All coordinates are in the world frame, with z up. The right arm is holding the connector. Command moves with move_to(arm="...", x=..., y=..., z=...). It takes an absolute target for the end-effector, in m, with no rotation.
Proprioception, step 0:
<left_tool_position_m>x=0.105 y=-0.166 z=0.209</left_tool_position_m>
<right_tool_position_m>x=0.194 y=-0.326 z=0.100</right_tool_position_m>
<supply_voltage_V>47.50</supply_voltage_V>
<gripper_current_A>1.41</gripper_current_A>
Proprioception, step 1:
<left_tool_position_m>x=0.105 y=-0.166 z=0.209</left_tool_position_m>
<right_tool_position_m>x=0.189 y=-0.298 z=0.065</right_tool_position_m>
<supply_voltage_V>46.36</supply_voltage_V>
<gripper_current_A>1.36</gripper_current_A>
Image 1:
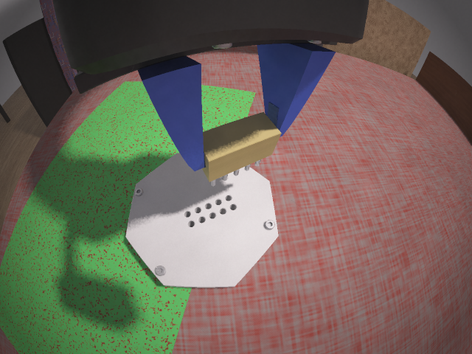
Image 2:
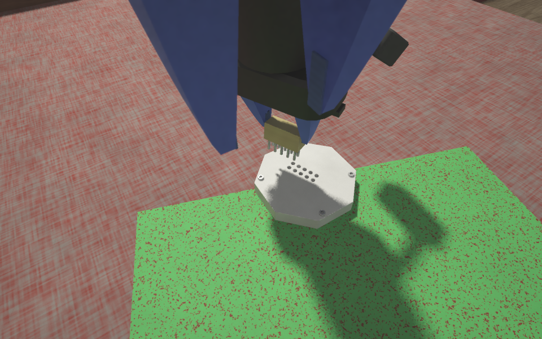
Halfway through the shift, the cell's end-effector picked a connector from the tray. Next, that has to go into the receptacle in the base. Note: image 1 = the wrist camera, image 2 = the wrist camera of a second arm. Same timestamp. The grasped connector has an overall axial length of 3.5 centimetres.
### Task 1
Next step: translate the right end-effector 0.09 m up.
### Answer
move_to(arm="right", x=0.189, y=-0.298, z=0.155)
